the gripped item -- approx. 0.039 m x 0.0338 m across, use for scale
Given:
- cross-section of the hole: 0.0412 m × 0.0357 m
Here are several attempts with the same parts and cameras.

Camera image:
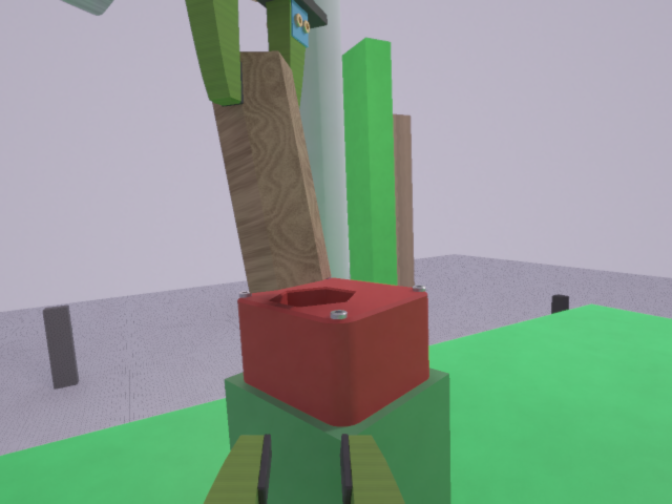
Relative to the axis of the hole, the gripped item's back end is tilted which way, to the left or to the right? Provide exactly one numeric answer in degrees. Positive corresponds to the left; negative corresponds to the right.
8
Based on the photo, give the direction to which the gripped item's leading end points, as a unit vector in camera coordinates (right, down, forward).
[0.19, 0.98, 0.02]

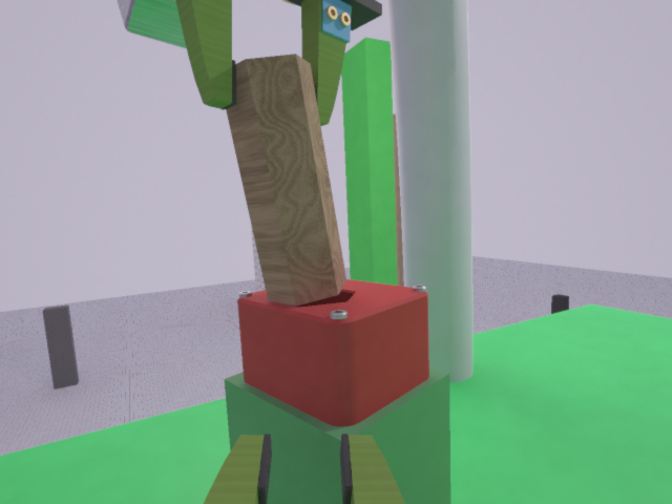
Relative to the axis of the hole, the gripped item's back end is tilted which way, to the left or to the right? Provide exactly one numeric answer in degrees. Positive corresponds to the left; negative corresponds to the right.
7
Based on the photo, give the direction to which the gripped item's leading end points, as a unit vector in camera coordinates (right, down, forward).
[0.17, 0.96, 0.23]

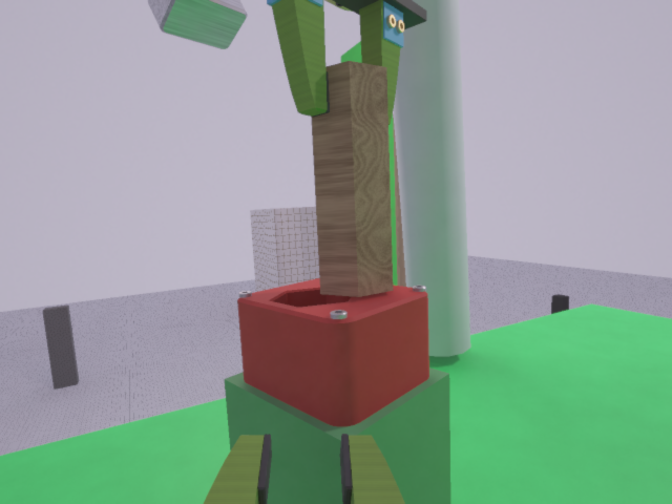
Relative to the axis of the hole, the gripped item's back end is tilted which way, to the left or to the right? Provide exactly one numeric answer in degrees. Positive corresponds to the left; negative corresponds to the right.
0
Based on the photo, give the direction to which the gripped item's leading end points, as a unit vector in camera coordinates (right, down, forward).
[0.05, 0.99, 0.13]

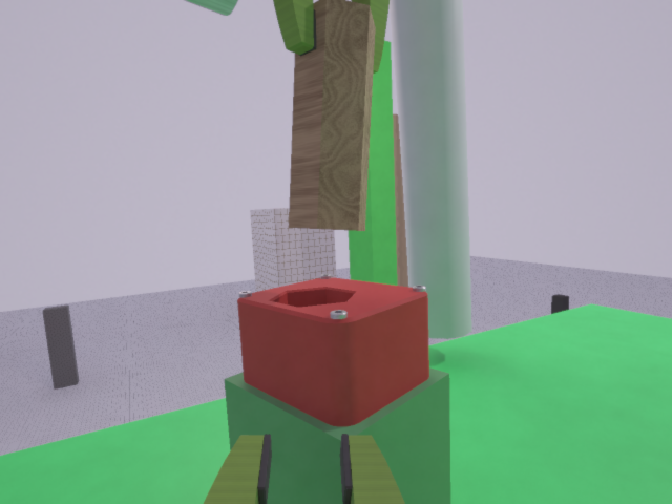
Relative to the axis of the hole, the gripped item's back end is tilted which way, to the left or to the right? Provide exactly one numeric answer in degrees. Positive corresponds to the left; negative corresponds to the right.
-5
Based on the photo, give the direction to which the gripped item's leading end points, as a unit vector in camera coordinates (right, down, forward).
[-0.04, 1.00, 0.07]

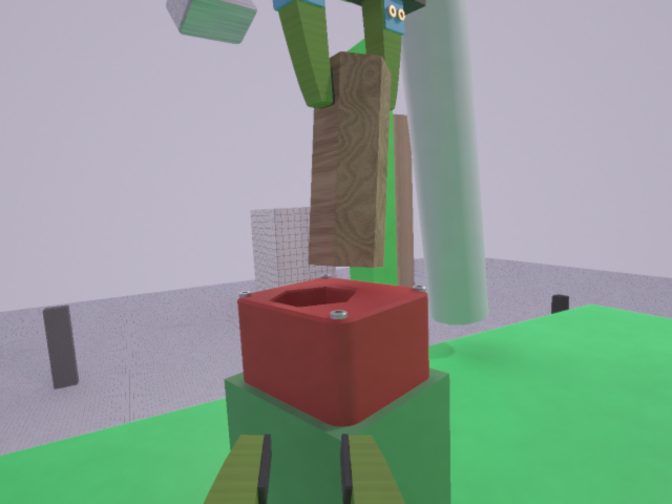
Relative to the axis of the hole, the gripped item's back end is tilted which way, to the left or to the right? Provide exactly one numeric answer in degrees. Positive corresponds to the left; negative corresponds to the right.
-5
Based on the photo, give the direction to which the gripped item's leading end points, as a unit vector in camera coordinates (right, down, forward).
[-0.04, 1.00, 0.02]

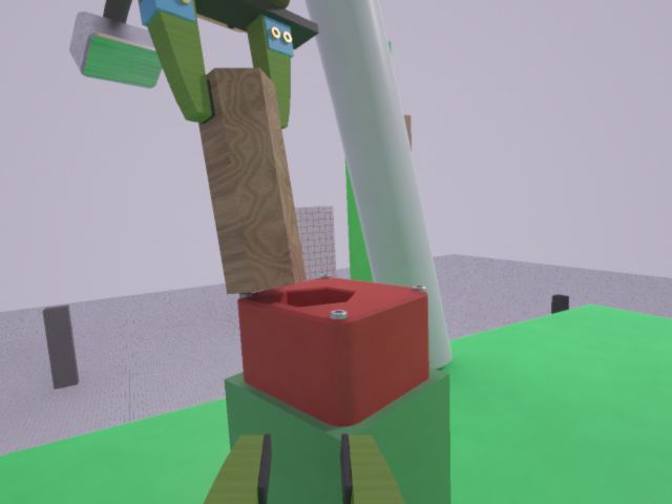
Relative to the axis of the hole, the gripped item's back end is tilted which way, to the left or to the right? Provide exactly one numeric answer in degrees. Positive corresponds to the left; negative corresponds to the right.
6
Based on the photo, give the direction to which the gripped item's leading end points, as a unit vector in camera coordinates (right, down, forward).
[0.16, 0.99, 0.02]
